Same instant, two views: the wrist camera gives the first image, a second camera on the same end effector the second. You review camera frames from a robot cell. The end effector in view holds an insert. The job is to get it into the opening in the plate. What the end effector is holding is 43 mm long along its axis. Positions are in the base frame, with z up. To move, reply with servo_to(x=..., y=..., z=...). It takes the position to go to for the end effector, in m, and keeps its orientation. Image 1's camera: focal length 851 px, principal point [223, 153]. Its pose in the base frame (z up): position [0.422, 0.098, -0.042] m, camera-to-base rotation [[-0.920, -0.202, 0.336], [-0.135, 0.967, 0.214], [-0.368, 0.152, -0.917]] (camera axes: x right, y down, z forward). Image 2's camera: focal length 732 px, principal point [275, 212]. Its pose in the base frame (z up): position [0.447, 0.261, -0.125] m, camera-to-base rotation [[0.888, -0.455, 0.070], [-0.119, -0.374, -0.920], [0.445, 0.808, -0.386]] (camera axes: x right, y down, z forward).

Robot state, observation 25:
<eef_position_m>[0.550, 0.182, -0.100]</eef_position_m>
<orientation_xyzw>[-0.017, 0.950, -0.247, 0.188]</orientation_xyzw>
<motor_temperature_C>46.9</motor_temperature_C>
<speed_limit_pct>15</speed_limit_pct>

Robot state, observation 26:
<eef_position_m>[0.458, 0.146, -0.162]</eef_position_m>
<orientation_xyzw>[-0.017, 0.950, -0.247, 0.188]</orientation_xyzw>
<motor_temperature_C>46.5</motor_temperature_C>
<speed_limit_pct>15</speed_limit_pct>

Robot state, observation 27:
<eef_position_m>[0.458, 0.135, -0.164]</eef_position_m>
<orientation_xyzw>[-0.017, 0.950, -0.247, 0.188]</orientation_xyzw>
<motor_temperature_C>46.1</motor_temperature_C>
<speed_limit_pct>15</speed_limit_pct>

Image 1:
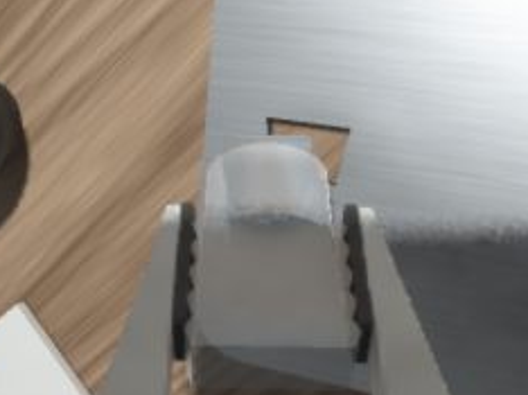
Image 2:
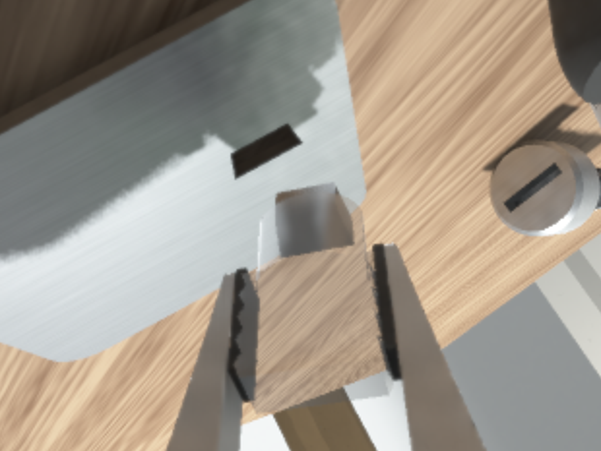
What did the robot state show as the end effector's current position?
[0.458, 0.135, -0.164]
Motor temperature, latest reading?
46.1 C
